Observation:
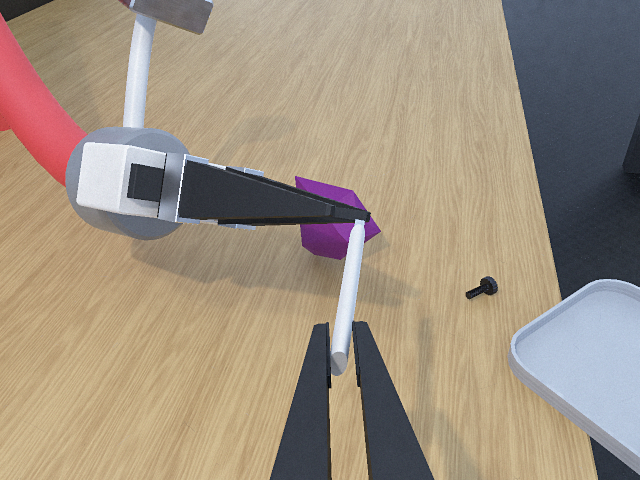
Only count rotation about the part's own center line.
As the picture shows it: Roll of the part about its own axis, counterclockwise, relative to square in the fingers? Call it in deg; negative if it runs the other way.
-11
